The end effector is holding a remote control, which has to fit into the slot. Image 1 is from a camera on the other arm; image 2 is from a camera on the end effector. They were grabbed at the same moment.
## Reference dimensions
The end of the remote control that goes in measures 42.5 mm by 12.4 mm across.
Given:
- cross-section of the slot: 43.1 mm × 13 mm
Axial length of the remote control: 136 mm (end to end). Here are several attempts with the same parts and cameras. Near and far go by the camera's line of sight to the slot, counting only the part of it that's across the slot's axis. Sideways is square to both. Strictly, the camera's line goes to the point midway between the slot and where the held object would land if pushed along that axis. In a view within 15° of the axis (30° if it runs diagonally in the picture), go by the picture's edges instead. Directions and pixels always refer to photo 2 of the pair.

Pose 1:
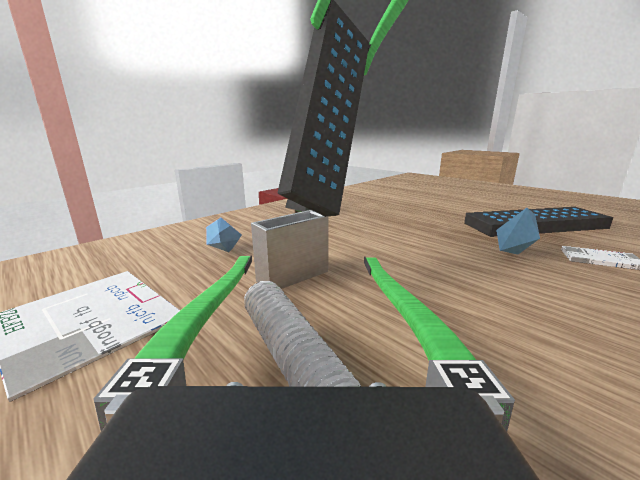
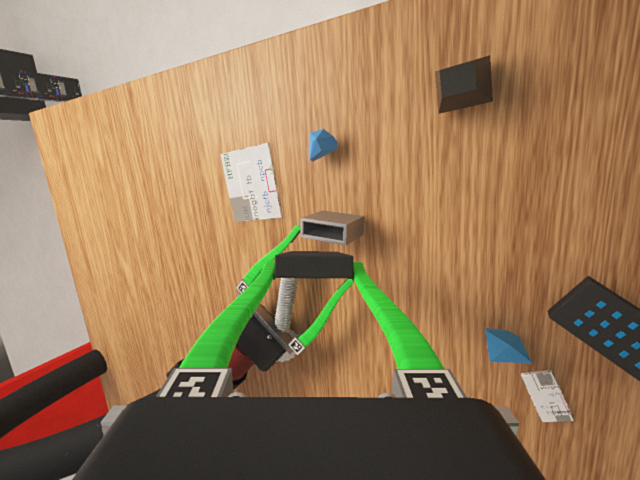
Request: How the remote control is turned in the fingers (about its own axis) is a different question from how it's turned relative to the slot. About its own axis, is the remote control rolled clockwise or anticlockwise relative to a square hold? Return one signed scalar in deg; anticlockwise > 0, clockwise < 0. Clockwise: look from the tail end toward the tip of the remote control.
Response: 0
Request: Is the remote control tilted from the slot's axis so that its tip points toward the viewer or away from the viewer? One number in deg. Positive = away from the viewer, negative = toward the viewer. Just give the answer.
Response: 34
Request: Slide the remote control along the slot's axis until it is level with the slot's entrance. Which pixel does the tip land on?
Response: [321, 253]
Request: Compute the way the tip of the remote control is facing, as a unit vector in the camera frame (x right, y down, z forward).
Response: [-0.02, 0.02, 1.00]

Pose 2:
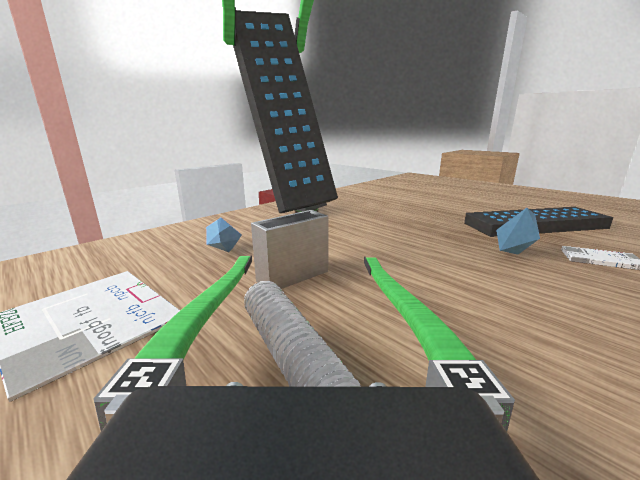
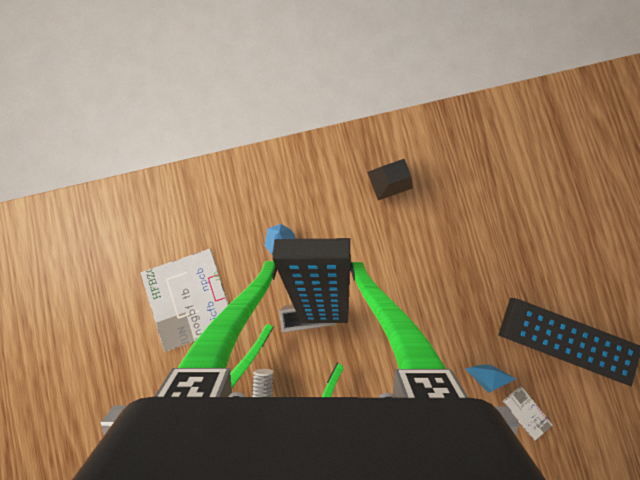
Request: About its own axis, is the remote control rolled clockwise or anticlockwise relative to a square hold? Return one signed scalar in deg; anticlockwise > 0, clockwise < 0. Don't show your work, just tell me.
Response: -1
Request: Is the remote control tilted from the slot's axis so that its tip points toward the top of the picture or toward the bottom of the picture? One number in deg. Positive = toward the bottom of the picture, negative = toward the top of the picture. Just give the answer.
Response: 23
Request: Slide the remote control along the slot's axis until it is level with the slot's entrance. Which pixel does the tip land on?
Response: [324, 315]
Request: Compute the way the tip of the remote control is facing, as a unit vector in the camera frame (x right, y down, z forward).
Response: [0.06, 0.48, 0.88]
